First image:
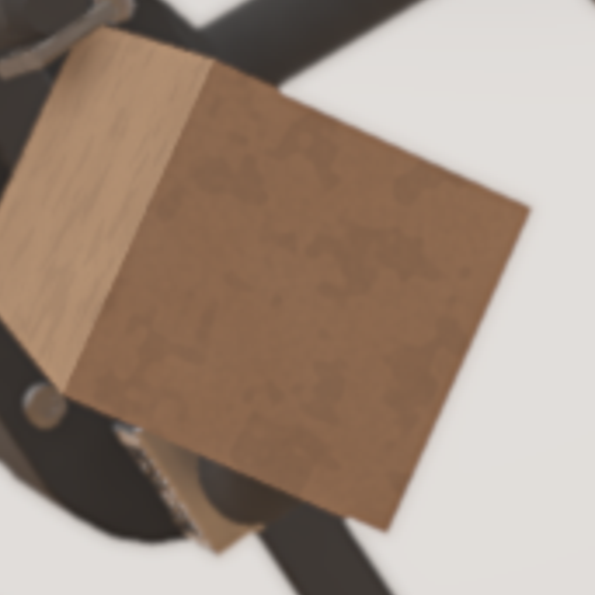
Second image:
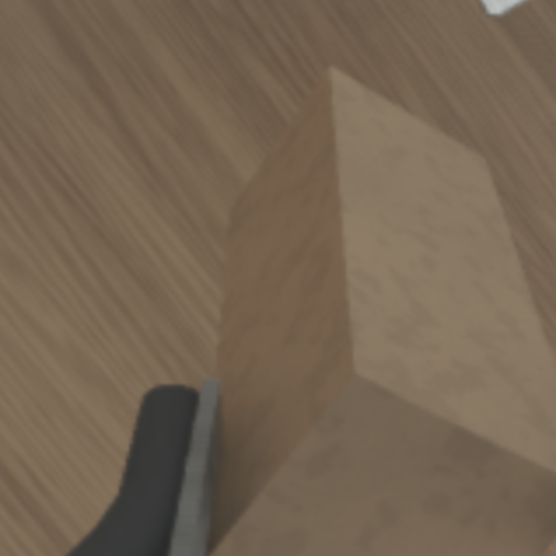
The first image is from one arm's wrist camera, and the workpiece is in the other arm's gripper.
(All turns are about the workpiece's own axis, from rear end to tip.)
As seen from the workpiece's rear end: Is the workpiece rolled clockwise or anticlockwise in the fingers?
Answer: Clockwise

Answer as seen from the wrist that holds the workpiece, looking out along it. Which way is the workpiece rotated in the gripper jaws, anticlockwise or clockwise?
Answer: Clockwise

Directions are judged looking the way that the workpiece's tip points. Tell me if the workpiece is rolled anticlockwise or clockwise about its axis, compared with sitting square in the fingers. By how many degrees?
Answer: 32° clockwise
